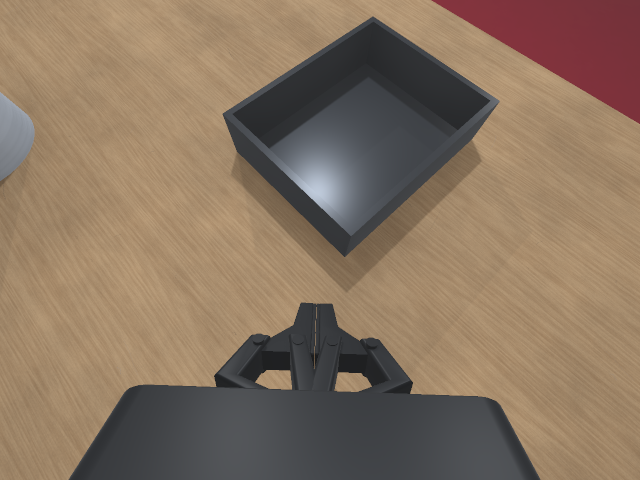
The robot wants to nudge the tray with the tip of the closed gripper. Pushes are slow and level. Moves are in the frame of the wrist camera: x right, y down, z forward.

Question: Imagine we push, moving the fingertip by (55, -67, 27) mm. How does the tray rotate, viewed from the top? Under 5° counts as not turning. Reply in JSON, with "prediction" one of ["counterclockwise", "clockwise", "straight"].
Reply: {"prediction": "straight"}
